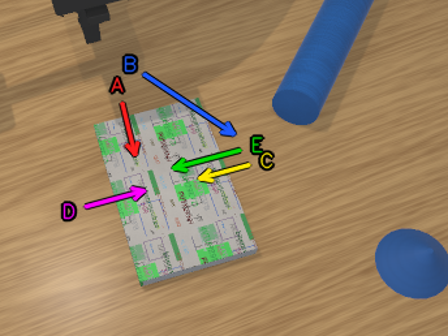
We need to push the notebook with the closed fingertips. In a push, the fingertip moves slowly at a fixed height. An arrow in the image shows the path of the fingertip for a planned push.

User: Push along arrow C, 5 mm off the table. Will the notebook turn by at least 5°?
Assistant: No
